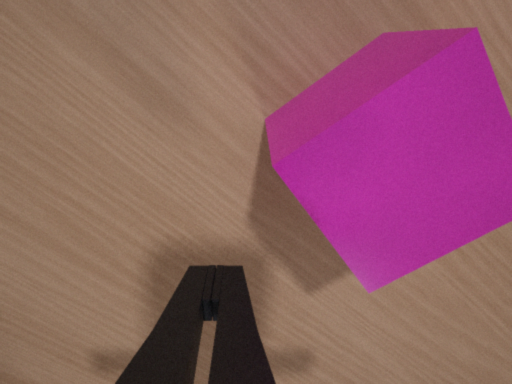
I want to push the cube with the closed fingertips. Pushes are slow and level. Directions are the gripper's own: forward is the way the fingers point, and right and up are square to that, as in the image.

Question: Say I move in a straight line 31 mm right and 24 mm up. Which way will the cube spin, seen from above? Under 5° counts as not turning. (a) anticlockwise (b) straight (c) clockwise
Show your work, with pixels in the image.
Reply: The push goes from [216, 274] to [333, 203].
In the image, it goes mostly right.
The center of mass is at [376, 153]. Projected to the push's height, it's at [392, 167].
The push's line passes through the center of mass.
Pushing right, through the center of mass, slides it with almost no turn.
Answer: b

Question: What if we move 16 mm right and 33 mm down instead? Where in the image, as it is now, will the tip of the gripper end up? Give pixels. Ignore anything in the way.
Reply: [268, 350]

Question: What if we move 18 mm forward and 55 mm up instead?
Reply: [214, 67]

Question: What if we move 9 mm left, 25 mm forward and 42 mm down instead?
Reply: [205, 311]

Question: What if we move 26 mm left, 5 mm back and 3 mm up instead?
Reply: [120, 276]
